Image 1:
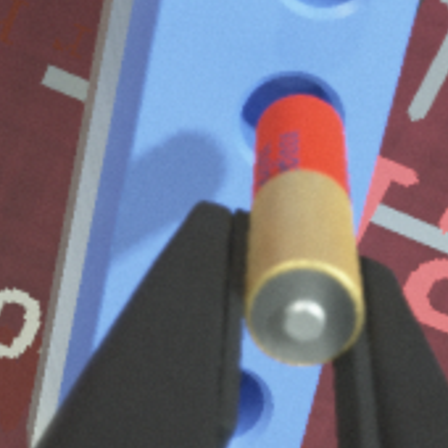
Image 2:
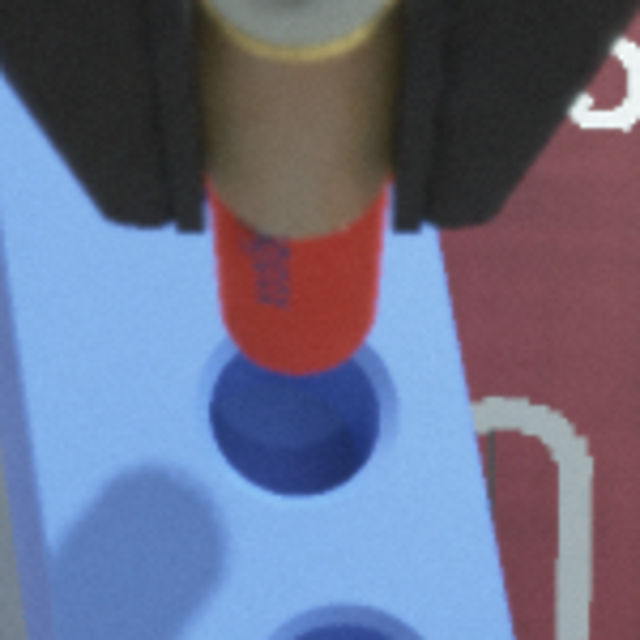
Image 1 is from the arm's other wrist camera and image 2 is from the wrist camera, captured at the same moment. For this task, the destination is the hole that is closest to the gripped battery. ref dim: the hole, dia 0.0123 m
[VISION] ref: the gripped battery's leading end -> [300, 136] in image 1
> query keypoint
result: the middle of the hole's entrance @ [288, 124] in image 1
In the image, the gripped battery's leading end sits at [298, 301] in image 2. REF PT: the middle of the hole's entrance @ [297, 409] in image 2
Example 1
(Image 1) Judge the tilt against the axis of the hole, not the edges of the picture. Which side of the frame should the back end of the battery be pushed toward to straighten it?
Right
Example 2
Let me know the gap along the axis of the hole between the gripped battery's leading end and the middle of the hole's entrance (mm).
12.0
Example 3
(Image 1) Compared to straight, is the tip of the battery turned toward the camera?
No
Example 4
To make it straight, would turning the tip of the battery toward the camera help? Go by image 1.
Yes
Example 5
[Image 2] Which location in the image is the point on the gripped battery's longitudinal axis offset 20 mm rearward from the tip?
[298, 172]
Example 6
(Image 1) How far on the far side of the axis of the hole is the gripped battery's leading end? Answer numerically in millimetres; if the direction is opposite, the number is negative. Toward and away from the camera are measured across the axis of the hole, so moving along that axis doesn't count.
-3.5
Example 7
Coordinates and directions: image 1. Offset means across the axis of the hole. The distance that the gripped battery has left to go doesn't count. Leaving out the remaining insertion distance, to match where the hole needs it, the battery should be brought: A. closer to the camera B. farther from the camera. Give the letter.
B
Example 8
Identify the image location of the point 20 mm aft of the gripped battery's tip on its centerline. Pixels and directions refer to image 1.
[301, 205]
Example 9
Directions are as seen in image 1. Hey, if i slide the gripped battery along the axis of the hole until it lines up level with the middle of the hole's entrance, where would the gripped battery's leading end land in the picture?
[287, 97]
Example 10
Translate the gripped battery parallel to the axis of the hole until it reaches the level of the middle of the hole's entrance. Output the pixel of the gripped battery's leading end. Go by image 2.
[275, 364]
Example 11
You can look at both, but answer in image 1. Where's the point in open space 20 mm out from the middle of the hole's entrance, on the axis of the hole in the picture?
[311, 193]
